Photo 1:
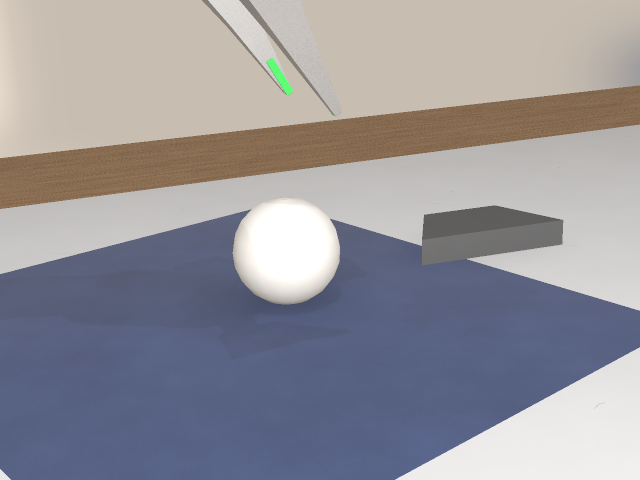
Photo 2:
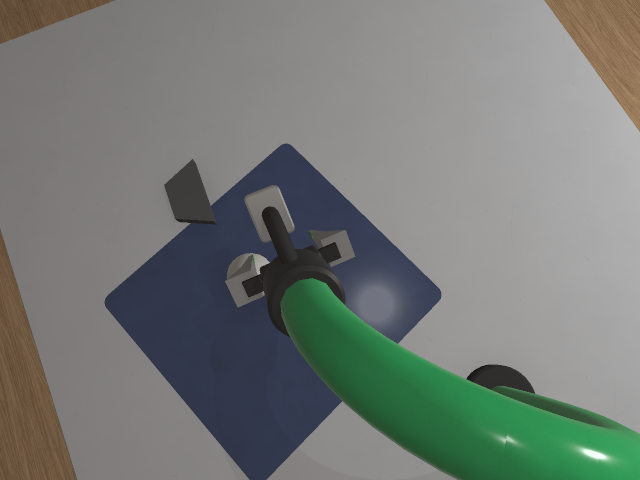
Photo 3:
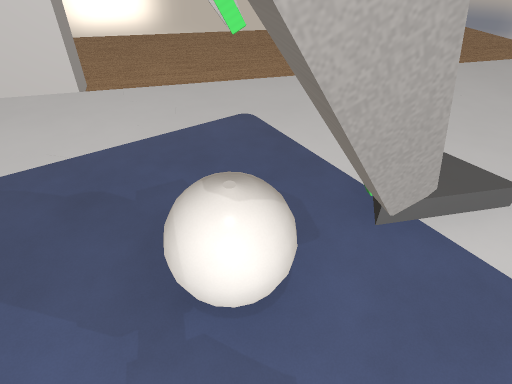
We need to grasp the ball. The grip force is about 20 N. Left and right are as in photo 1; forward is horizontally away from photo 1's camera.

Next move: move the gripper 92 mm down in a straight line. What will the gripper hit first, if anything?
The ball
